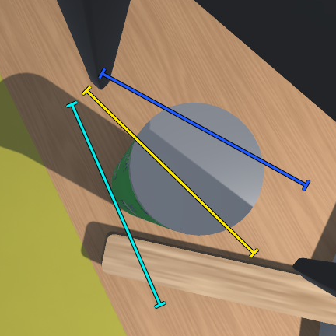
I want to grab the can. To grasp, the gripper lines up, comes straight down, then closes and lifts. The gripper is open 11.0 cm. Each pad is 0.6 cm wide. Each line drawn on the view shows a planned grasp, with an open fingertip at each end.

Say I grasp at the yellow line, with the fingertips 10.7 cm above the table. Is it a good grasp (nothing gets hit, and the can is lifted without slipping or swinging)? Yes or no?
Yes
